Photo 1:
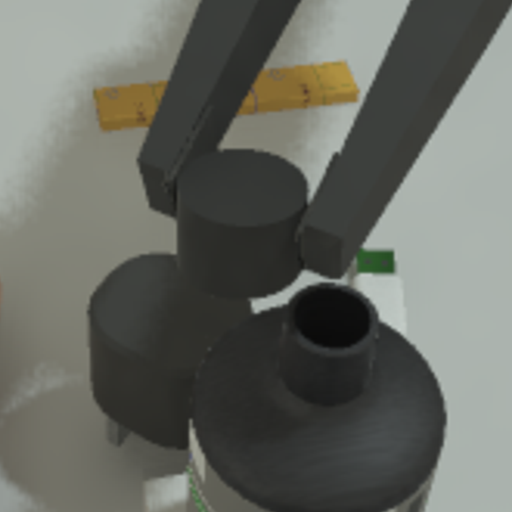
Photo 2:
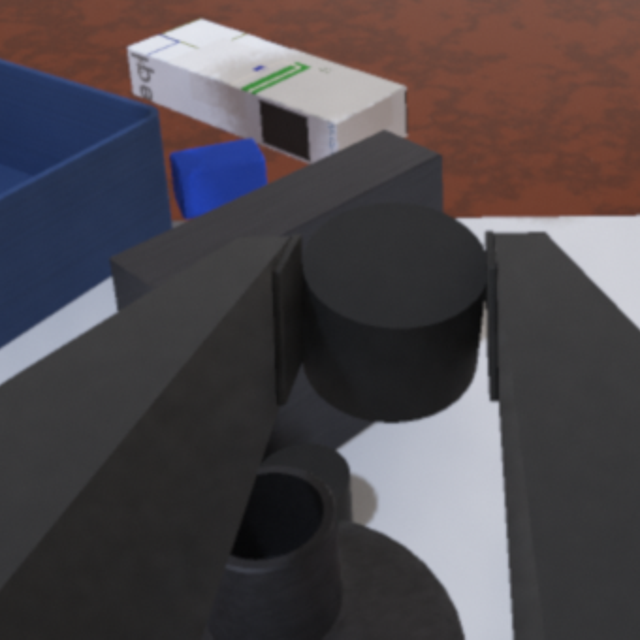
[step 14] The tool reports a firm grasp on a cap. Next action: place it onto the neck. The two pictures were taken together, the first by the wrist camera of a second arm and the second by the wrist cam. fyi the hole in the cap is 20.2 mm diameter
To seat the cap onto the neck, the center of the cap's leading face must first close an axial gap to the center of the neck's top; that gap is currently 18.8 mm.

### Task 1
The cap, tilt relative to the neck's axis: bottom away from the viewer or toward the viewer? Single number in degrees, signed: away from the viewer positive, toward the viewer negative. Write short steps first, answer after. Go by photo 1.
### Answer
If it were straight, the cap would be seen about 42° from end-on
It's seen about 51° from end-on
Its upper end leans 51 - 42 = 9° away from the viewer, so its bottom points toward the viewer
Answer: -9
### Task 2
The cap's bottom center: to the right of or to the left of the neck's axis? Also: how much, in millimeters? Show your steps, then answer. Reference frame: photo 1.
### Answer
Bottom at (239, 259), neck at (332, 317)
Gap along the axis ≈ 18.8 mm
Pushed straight on, it lands at (234, 322)
Its miss has a component of 96.4 px to the left
Scale that way ≈ 5.01 px/mm
Offset = 96.4 / 5.01 = 19.2 mm
Answer: Left, 19.2 mm
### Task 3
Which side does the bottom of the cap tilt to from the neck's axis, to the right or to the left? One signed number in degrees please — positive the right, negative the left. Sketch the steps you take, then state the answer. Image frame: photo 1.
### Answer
Bottom at (239, 259)
10 mm back along its center line: (241, 217)
If it were straight, that would be at (242, 223)
The difference has a component of 1.8 px to the left
At about 5.41 px/mm, that's 1.8 / 5.41 = 0.3 mm
Its upper end leans asin(0.3 / 10) = 2° that way, so its bottom points to the right
Answer: 2
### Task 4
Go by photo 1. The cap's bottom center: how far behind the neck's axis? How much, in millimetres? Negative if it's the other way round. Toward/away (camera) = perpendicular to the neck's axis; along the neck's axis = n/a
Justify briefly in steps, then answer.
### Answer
Photo 1: bottom at (239, 259), neck at (332, 317)
Photo 2: bottom at (390, 355), neck at (266, 514)
Let g be the gap along the axis, d the offset away from photo 1's camera, and s the offset to the right in photo 1
s ≈ -19.2 mm
In photo 1 it looks 7.9 mm out along the axis: 0.64 g + 0.77 d + 0.04 s = 7.9
In photo 2 it looks 17.7 mm out along the axis: 0.71 g - 0.7 d - 0.07 s = 17.7
Solving: g = 18.8 mm, d = -4.3 mm
Answer: -4.3
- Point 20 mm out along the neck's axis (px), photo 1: (342, 250)
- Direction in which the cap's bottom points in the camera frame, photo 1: [-0.01, 0.82, 0.57]
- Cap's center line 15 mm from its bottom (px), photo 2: (395, 273)
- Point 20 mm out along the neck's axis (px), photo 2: (255, 398)
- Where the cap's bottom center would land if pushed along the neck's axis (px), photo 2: (393, 460)
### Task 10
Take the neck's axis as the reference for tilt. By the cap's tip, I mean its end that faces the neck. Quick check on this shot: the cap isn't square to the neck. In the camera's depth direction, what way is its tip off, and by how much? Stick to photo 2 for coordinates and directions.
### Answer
Away from the camera, 8°
